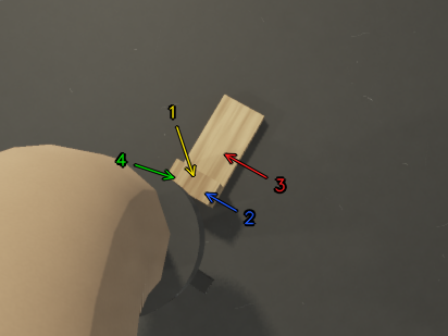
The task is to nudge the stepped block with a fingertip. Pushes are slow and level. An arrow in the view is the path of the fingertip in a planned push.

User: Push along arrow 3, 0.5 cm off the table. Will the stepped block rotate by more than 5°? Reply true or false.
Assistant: true
